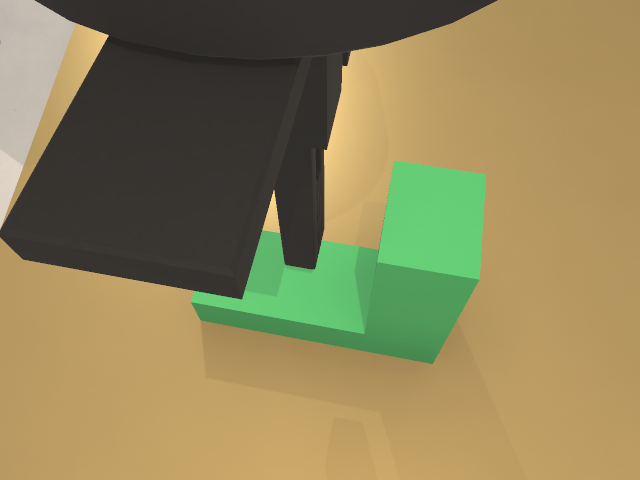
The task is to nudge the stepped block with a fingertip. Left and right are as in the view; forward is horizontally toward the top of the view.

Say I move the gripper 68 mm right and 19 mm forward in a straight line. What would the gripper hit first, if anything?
The stepped block
